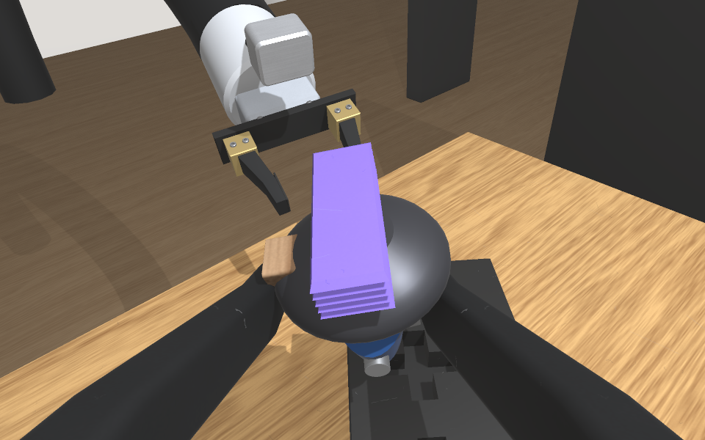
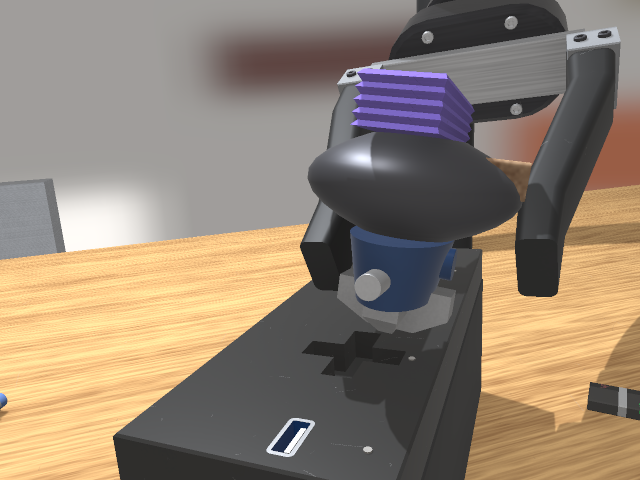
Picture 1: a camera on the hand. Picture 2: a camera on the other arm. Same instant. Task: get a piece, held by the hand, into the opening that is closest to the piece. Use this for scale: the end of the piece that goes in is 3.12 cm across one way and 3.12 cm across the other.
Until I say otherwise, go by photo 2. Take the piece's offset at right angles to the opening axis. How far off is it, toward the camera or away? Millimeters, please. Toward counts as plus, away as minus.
+10.8 mm
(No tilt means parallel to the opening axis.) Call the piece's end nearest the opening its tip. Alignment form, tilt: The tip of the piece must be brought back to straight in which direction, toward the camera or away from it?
The tip must be brought back 4° away from the camera.
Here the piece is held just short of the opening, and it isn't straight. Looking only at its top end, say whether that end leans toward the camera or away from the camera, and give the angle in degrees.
Away from the camera, 4°
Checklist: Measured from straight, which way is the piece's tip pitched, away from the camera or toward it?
The tip is pitched 4° toward the camera.
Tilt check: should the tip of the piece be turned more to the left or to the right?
right
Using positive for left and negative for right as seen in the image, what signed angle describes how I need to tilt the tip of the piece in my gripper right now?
-10°
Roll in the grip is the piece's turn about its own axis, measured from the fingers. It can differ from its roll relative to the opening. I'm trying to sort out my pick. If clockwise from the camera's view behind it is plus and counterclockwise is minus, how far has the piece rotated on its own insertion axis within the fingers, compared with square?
-3°
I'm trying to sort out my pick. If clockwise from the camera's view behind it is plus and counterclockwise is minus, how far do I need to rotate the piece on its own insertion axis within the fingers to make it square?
3°
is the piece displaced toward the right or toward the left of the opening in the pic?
toward the right
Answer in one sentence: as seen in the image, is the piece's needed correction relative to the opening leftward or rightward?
Its needed correction is leftward.
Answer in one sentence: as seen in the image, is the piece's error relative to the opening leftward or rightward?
Its error is rightward.
